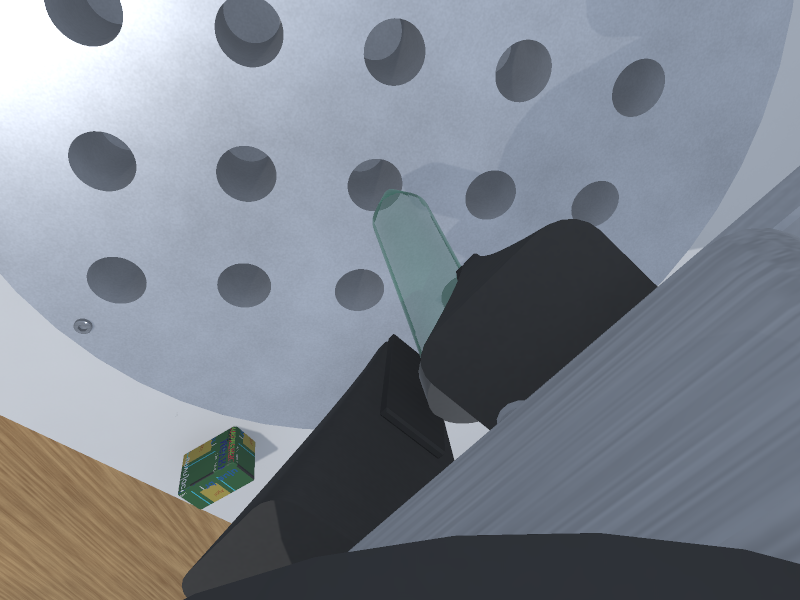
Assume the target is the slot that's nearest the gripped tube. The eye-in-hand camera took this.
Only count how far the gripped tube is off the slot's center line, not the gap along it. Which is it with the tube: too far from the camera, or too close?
Too close to the camera, 2.0 mm.
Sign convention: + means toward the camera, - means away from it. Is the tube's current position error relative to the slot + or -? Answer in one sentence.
The error is +.
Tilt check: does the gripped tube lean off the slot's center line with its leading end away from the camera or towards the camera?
Towards
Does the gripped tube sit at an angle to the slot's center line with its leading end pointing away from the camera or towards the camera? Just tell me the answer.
Towards
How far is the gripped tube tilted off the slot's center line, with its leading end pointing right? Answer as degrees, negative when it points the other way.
-1
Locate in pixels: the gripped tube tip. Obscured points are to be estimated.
[390, 195]
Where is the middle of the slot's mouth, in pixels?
[375, 185]
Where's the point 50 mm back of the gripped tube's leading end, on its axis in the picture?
[434, 291]
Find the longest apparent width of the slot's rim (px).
55 px
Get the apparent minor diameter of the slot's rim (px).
51 px
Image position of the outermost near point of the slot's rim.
[364, 161]
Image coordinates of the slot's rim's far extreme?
[384, 208]
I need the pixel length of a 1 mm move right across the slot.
3.1
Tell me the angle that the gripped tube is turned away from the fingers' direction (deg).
21°
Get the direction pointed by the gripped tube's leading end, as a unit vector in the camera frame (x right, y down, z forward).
[-0.22, -0.60, 0.77]
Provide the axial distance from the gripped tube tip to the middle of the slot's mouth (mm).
15.4 mm
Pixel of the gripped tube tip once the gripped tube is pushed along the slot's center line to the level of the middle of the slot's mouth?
[382, 176]
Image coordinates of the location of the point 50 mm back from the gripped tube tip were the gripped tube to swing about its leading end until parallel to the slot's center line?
[427, 281]
